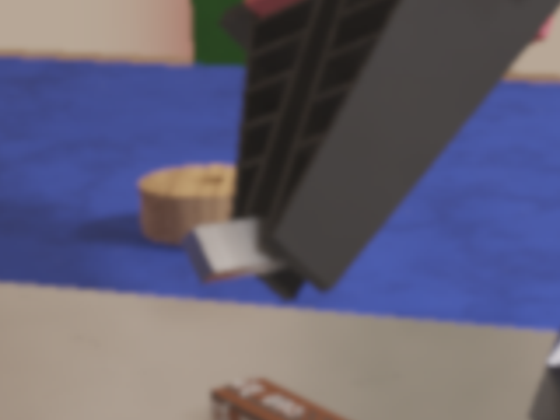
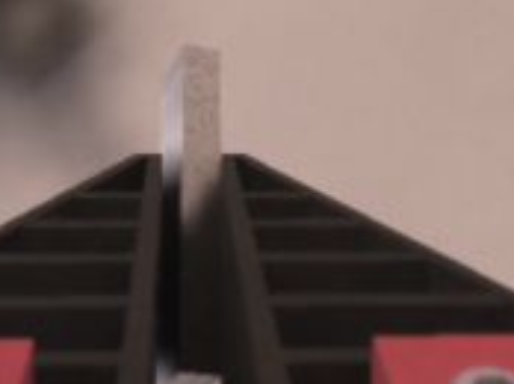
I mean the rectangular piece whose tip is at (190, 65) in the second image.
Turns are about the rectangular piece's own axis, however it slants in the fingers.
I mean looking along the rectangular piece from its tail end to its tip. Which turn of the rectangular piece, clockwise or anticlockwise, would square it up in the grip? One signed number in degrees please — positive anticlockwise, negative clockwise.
18

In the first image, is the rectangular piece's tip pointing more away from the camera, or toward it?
toward

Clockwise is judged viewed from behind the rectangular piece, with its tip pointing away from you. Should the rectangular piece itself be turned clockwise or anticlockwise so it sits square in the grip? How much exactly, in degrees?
anticlockwise, 18°

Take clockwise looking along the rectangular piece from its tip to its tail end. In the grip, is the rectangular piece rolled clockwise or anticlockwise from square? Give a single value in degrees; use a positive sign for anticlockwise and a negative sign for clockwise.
18

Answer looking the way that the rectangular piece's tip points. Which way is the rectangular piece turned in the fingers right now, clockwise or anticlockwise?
clockwise
